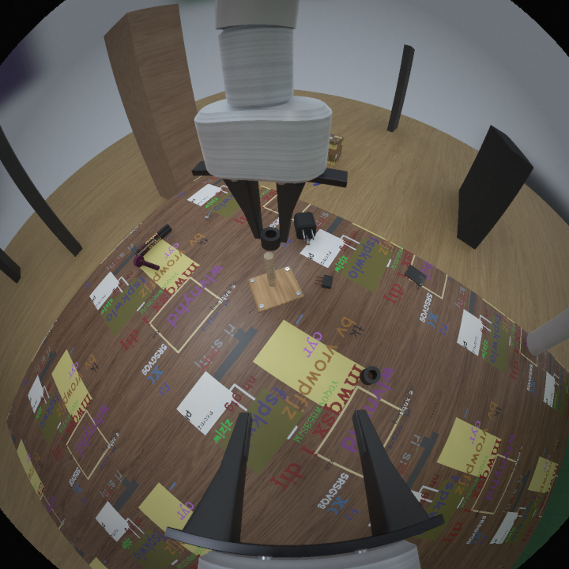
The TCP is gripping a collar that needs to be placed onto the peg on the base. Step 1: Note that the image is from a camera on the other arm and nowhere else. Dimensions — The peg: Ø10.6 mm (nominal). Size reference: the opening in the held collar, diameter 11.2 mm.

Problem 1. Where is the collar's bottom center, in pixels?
(270, 243)
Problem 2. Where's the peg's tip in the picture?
(268, 255)
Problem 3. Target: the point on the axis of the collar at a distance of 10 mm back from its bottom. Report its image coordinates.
(270, 237)
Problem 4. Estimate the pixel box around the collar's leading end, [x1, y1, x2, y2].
[261, 237, 280, 251]
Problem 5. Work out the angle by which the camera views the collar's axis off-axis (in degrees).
42 degrees
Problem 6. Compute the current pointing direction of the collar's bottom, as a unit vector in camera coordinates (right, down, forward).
[-0.06, 0.52, 0.85]
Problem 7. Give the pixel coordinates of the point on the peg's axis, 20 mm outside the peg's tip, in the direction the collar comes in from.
(267, 243)
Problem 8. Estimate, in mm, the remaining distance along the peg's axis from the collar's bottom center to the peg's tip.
16.1 mm
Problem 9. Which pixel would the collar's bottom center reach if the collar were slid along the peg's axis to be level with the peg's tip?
(271, 253)
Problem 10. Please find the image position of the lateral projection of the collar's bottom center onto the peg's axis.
(267, 246)
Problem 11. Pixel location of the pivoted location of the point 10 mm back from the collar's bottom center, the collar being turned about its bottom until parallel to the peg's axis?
(270, 237)
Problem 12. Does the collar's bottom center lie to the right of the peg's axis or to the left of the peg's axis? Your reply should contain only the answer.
right
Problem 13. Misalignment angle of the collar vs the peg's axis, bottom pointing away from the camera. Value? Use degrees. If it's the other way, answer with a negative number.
-1
